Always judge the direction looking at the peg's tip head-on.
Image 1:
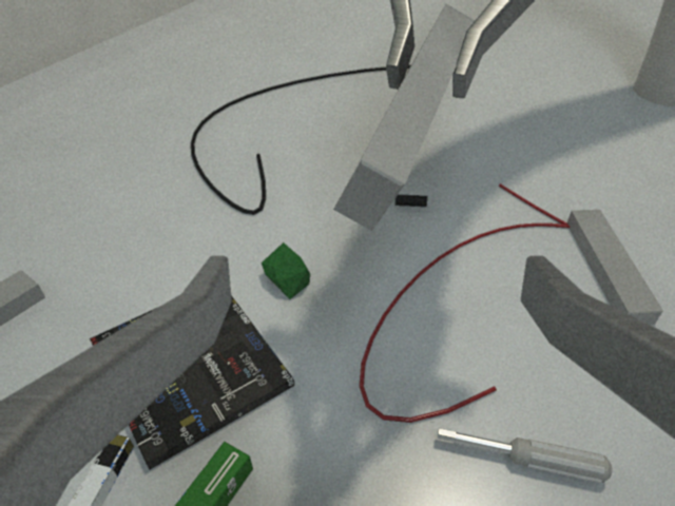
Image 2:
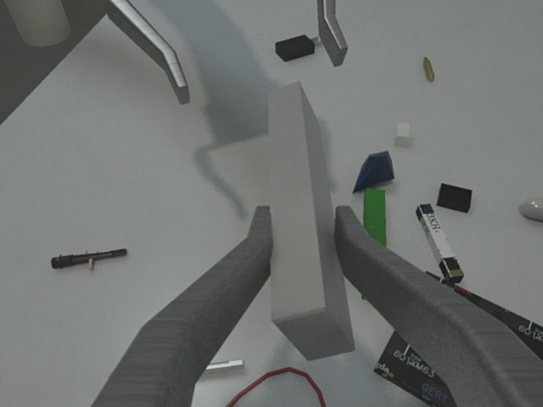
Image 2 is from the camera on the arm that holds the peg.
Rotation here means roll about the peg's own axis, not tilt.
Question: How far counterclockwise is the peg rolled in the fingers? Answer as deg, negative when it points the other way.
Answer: -25

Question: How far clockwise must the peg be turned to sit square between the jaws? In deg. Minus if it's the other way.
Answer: -25
